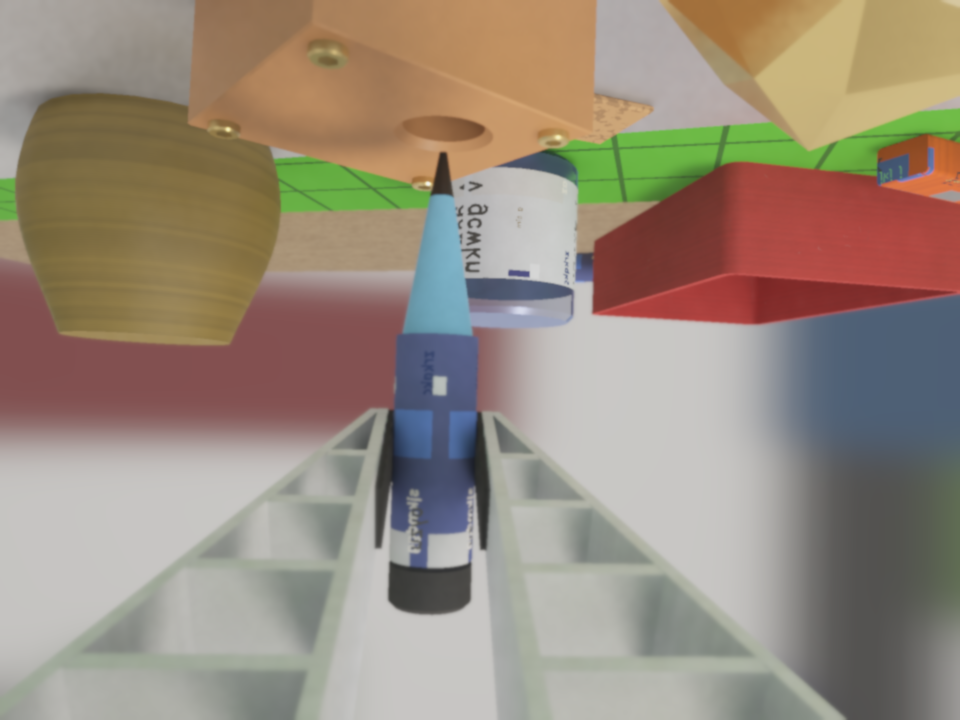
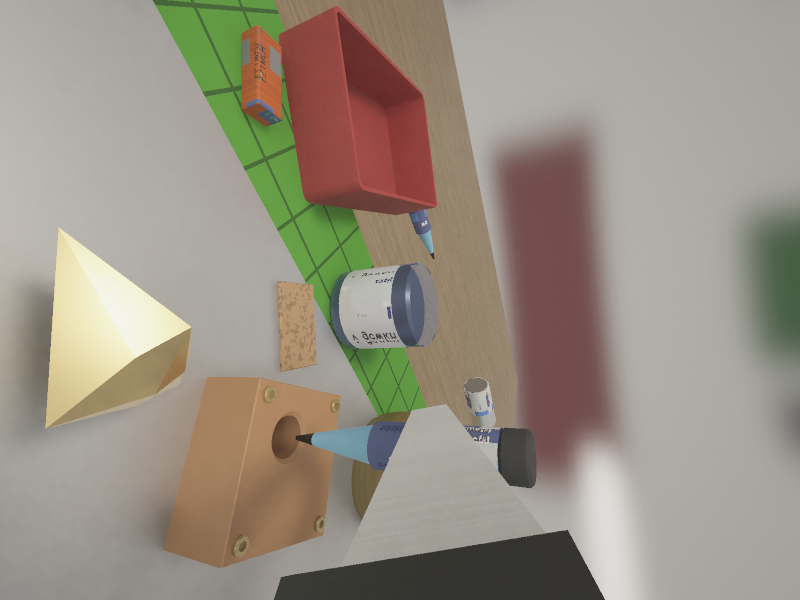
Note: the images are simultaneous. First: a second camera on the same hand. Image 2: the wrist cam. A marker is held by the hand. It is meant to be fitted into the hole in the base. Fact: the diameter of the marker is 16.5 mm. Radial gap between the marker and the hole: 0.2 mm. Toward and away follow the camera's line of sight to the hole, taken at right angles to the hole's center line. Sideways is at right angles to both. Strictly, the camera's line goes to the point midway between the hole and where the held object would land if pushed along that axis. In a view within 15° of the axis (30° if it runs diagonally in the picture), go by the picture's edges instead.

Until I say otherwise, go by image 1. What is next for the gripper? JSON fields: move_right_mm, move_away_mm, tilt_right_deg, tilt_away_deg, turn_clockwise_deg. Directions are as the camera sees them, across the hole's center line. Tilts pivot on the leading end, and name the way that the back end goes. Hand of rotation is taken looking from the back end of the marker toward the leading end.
{"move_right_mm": -0.1, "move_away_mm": 0.1, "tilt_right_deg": -1, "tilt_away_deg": 0, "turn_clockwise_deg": 0}
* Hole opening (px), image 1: (443, 135)
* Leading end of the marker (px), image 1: (443, 152)
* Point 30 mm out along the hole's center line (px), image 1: (437, 281)
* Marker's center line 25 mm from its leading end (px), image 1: (439, 274)
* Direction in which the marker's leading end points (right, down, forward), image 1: [0.03, -1.00, 0.05]
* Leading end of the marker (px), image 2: (296, 437)
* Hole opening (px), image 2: (289, 437)
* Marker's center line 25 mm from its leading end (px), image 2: (349, 442)
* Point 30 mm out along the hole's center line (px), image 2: (352, 443)
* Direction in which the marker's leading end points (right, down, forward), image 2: [-0.90, 0.09, 0.42]
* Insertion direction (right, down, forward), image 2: [-0.90, 0.08, 0.42]
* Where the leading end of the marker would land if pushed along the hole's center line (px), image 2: (289, 437)
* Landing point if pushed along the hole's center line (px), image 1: (444, 135)
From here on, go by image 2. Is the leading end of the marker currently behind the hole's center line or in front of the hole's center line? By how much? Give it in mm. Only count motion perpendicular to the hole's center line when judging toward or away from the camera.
In front, 0.1 mm
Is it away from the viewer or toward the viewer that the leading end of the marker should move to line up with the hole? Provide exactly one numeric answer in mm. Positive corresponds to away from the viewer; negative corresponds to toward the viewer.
0.1
